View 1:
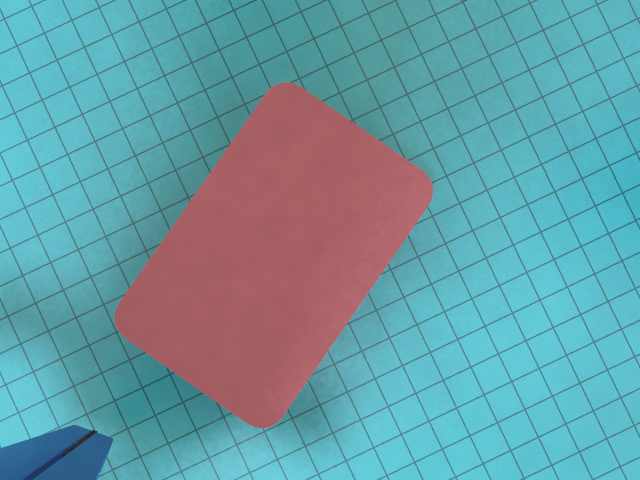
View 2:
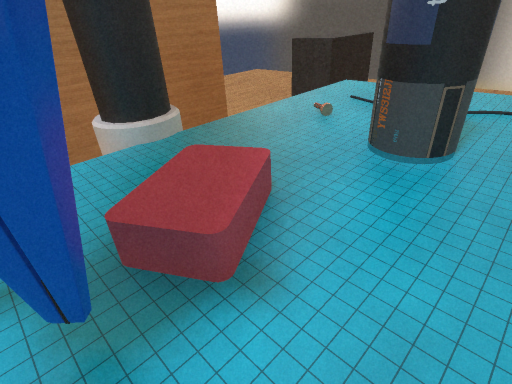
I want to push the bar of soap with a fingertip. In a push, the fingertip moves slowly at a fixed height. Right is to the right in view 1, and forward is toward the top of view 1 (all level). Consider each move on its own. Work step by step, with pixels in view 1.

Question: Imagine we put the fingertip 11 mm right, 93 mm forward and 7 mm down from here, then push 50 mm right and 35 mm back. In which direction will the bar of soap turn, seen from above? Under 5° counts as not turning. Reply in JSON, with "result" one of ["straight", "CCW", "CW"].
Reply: Center of mass: [277, 253]
Path: [136, 156] to [283, 258]
Looking along the push, its line passes 1 mm right of the center of mass.
That leaves almost no lever to turn it.
Answer: {"result": "straight"}

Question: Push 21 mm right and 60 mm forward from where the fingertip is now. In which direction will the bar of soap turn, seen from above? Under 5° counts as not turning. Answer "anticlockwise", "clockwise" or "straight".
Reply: Center of mass: [277, 253]
Path: [93, 437] to [159, 252]
Looking along the push, its line passes 37 mm left of the center of mass.
Pushing on the left turns it clockwise.
Answer: clockwise

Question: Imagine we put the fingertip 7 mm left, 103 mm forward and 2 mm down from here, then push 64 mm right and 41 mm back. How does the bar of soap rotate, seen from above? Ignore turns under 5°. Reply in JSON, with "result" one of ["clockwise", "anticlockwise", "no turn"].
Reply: Center of mass: [277, 253]
Path: [78, 124] to [271, 249]
The line of the push goes through the center of mass.
That leaves almost no lever to turn it.
Answer: {"result": "no turn"}

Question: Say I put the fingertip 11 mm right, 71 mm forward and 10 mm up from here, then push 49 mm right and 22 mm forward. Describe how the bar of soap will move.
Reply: Center of mass: [277, 253]
Path: [116, 217] to [274, 145]
Looking along the push, its line passes 31 mm left of the center of mass.
Pushing on the left turns it clockwise.
Answer: It slides, and turns clockwise by about 20° (seen from above).

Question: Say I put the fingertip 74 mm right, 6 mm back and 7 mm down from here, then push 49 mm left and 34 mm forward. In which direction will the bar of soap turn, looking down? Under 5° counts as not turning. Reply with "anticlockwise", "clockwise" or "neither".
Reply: Center of mass: [277, 253]
Path: [320, 447] to [175, 347]
Looking along the push, its line passes 46 mm left of the center of mass.
Pushing on the left turns it clockwise.
Answer: clockwise
